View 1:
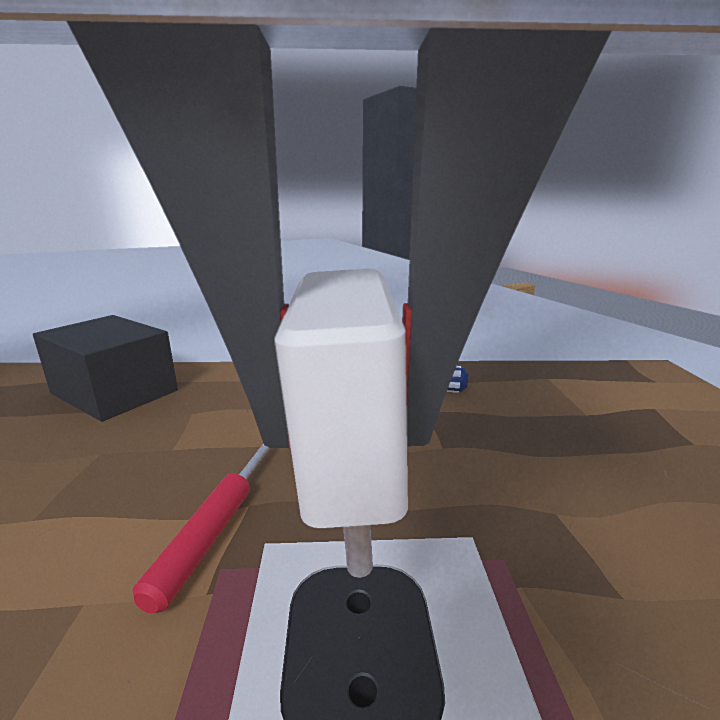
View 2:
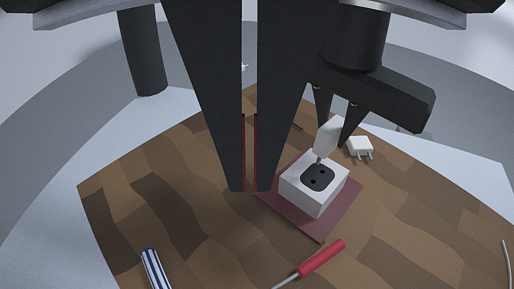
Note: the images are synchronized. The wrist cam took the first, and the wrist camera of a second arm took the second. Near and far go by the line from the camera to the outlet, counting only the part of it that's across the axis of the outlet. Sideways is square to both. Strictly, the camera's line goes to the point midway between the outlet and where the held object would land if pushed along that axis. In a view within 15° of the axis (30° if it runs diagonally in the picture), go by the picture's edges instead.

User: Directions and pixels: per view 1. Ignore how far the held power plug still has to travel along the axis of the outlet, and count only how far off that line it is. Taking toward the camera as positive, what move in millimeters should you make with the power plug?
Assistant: 1.2 mm
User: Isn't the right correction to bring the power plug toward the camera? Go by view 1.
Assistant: Yes
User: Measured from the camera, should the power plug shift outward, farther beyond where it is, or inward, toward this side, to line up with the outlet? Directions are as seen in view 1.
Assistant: Inward
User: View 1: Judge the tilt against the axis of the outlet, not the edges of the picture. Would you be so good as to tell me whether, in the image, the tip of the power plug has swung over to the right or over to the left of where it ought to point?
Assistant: It has swung 4° over to the right.
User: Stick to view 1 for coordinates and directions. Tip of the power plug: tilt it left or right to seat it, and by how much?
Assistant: Left by 4°
